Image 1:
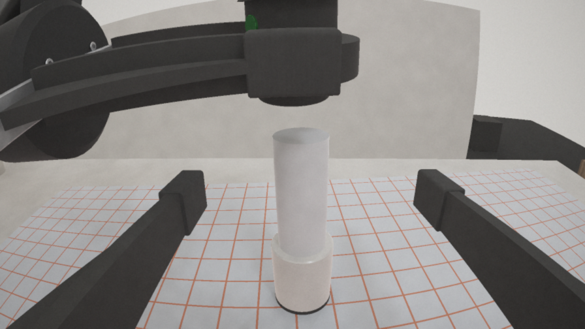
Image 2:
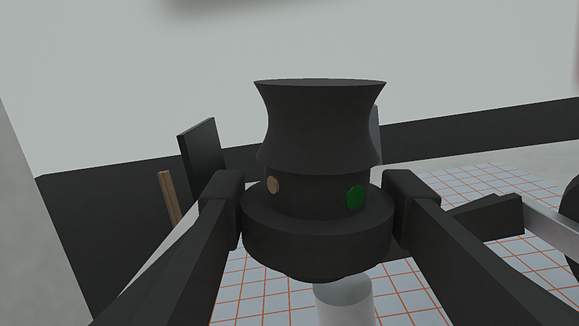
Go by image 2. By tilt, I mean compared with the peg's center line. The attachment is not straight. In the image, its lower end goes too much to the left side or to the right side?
left

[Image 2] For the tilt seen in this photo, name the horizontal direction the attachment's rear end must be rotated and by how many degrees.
Left, 9°

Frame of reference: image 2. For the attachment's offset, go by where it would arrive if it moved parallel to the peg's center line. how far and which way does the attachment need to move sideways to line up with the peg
8.4 mm right

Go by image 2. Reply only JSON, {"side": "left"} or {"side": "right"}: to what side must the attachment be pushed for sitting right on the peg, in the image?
{"side": "right"}

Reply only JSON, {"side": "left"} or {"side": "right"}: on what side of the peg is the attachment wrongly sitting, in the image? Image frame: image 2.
{"side": "left"}

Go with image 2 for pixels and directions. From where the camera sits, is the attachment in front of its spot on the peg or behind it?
in front
